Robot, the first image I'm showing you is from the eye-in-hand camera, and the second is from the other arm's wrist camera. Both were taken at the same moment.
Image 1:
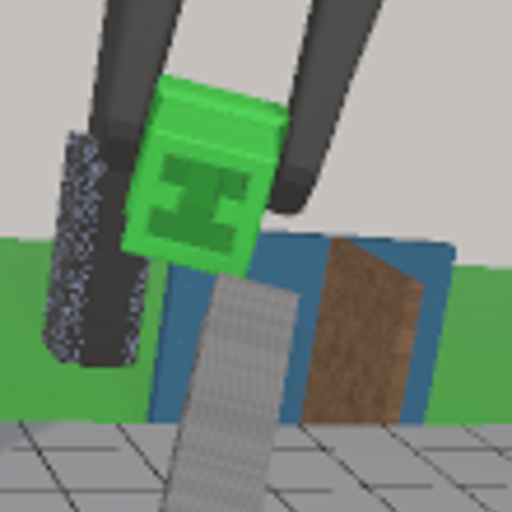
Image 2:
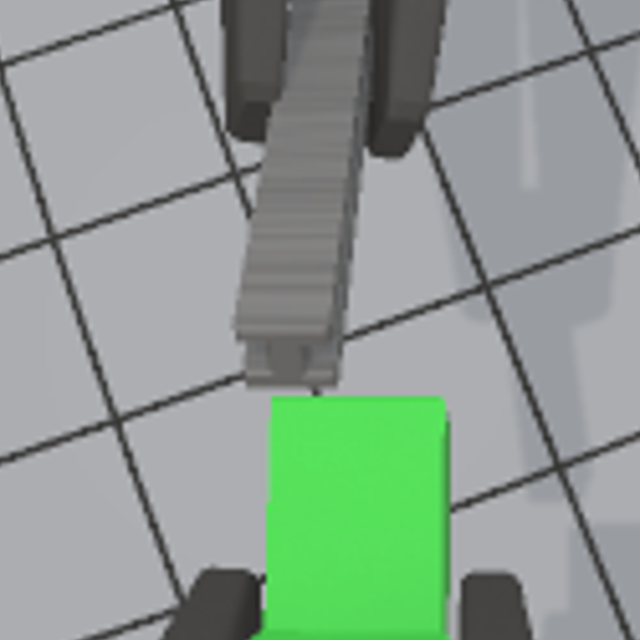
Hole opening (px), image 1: [198, 206]
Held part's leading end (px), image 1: [250, 306]
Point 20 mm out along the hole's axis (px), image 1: [189, 248]
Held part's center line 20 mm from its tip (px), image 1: [225, 430]
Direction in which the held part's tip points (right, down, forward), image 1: [0.12, -0.67, 0.73]
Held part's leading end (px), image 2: [285, 360]
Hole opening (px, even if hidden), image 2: [364, 409]
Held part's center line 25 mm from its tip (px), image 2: [308, 203]
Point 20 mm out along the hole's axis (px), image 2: [369, 220]
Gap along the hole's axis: 7 mm
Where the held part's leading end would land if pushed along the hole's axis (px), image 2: [283, 423]
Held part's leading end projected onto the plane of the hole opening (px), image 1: [250, 290]

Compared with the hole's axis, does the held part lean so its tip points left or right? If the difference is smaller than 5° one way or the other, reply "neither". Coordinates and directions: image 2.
neither

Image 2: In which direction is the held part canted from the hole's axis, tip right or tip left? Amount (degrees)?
3.7° left

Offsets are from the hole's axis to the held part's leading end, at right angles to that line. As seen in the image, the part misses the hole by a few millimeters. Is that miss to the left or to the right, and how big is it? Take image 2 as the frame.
To the left, 8 mm

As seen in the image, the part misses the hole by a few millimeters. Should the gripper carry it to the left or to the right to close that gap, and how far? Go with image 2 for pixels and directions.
To the right, 8 mm

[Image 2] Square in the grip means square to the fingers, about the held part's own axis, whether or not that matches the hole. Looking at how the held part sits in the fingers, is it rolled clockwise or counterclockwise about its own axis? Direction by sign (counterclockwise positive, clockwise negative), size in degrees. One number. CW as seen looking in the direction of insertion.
-15.1

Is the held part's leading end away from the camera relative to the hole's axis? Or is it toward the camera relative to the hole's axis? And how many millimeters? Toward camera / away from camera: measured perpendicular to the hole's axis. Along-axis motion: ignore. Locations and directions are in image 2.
10 mm away

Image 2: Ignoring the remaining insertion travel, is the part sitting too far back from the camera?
Yes.

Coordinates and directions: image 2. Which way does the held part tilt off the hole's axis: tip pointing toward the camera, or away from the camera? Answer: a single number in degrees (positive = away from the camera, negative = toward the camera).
-30.1
